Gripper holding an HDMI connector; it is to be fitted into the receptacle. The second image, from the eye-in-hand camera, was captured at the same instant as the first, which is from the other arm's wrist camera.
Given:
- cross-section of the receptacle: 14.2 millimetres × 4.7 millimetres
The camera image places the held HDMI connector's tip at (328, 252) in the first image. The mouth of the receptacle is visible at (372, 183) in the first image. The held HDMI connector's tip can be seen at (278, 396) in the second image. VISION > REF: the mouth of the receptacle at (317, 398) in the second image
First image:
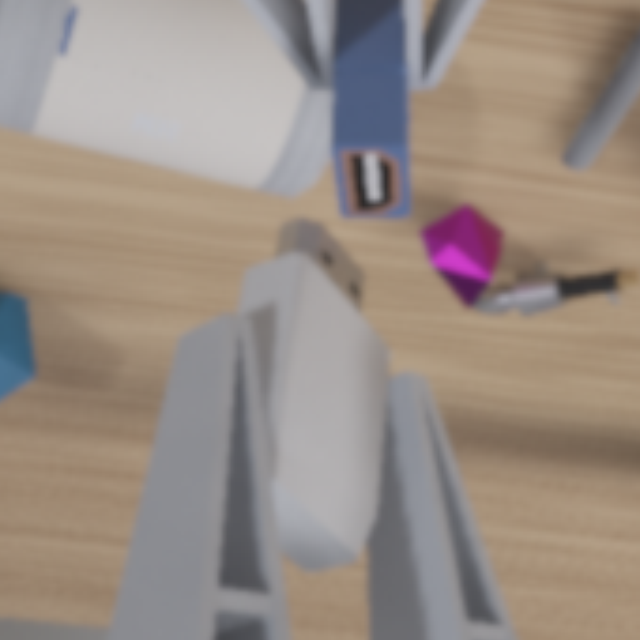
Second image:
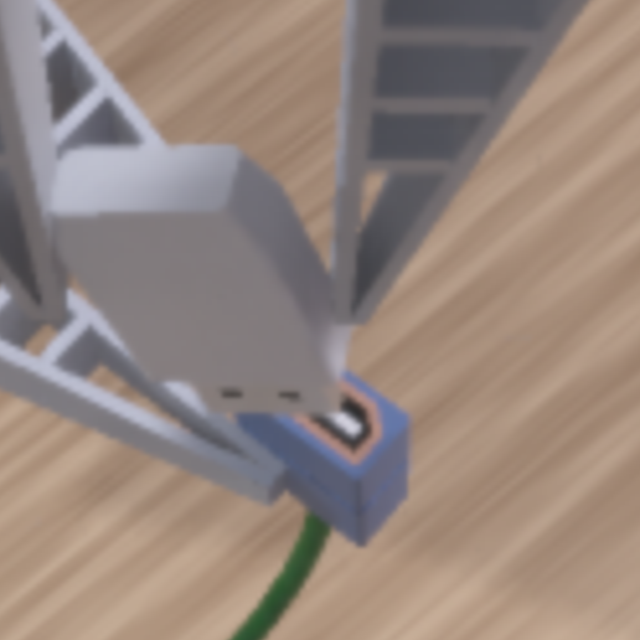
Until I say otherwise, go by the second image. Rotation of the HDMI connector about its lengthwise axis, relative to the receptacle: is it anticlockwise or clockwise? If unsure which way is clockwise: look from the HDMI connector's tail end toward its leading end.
Anticlockwise

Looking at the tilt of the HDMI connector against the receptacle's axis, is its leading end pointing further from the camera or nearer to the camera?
Nearer

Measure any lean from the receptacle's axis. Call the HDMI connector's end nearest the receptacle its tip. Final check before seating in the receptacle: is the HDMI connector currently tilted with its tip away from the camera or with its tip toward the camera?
It is tilted with its tip 10° toward the camera.

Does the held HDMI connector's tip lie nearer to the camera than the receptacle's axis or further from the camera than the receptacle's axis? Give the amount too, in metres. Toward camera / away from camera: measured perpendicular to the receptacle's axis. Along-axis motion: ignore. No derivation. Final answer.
Nearer, 0.0034 m

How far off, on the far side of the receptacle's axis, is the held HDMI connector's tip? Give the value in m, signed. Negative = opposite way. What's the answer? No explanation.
-0.0034

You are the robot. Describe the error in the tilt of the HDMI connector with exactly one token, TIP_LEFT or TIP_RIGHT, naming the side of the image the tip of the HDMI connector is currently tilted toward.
TIP_RIGHT

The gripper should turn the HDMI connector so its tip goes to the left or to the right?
So the tip goes to the left.

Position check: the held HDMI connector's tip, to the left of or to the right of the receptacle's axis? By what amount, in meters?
Left, 0.0039 m
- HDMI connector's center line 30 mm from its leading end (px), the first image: (298, 466)
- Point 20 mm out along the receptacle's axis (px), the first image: (371, 333)
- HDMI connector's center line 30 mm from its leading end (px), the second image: (172, 226)
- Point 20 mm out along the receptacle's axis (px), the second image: (308, 316)
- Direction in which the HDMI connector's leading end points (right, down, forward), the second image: [0.31, 0.49, 0.81]
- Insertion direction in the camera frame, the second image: [0.06, 0.39, 0.92]
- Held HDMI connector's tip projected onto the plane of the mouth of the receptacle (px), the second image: (283, 432)
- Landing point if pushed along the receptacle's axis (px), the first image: (330, 182)

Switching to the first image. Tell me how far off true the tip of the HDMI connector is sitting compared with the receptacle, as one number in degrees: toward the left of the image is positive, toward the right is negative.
-5°

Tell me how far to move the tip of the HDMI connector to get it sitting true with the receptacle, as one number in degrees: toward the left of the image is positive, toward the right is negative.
5°

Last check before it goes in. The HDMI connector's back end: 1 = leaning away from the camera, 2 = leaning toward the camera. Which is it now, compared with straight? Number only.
2
